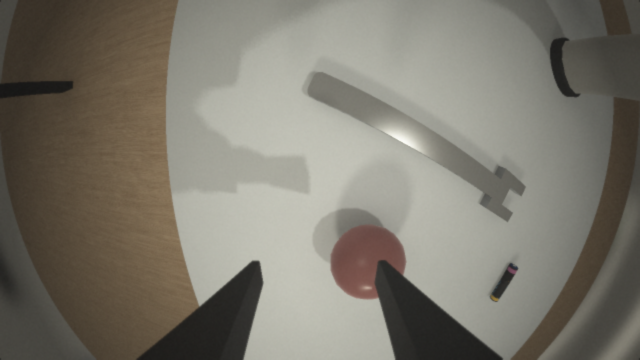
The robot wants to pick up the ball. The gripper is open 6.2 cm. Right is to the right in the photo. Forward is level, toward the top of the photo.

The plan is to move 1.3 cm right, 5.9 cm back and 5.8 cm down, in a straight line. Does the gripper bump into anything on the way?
Yes.

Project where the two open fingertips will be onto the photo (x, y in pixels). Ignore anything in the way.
(297, 282) and (368, 281)

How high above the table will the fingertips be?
4.9 cm
